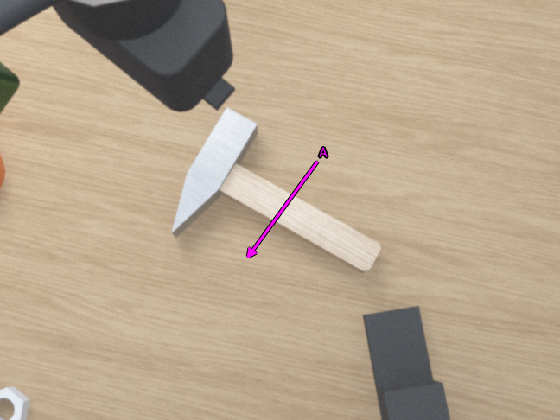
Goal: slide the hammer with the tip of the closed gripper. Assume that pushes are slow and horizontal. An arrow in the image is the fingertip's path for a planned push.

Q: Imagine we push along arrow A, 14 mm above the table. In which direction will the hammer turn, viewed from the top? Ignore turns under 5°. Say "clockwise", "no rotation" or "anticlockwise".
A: clockwise
